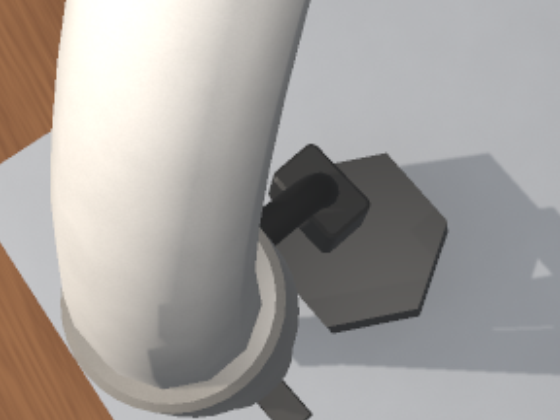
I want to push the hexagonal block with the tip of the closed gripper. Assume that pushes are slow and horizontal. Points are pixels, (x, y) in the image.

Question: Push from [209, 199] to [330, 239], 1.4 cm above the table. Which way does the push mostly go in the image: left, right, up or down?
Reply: right

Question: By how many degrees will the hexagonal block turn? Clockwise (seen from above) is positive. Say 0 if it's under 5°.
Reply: 0
